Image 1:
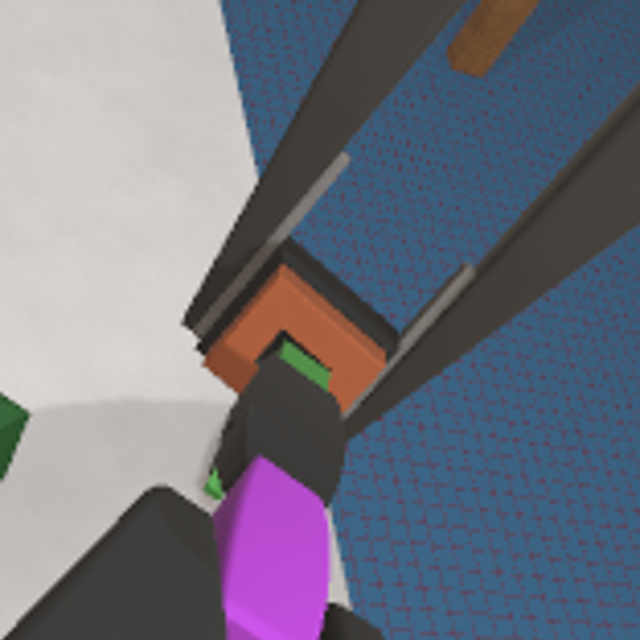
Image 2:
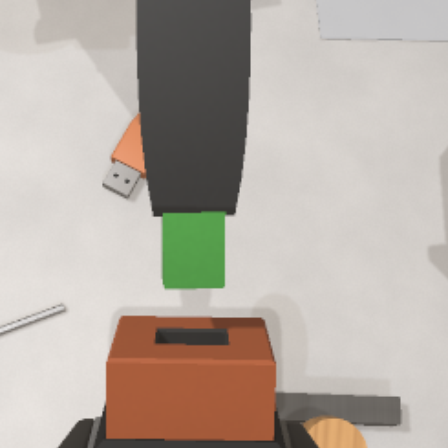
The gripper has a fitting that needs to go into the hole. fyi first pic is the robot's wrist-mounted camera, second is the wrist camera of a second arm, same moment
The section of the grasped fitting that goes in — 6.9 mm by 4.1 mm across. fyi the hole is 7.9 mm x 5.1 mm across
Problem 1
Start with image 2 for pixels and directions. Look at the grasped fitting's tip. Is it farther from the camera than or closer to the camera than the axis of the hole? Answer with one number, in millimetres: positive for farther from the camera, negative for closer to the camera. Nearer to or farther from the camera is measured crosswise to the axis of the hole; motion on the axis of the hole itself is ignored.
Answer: -2
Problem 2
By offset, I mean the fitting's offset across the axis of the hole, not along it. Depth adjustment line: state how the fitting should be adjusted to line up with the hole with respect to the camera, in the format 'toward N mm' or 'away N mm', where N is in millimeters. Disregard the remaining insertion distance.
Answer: away 2 mm
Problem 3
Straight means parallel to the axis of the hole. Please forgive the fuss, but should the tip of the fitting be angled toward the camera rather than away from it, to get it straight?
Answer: No
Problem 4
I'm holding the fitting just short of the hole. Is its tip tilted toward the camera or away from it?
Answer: Toward the camera.
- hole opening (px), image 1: (292, 366)
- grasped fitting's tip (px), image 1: (298, 368)
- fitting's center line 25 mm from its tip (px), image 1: (286, 430)
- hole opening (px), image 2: (191, 336)
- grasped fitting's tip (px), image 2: (193, 284)
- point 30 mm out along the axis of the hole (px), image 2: (196, 77)
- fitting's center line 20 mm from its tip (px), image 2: (192, 107)
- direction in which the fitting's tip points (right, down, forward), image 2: [0.00, 0.99, 0.15]
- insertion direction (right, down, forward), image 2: [-0.02, 0.98, 0.19]
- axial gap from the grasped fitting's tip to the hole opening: 7 mm
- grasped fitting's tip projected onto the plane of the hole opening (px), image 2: (192, 341)
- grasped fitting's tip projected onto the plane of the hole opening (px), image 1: (300, 356)
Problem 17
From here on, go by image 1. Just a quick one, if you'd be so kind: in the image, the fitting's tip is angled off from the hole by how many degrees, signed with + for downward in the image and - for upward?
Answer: -2°
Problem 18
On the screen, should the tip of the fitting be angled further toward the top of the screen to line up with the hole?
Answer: No
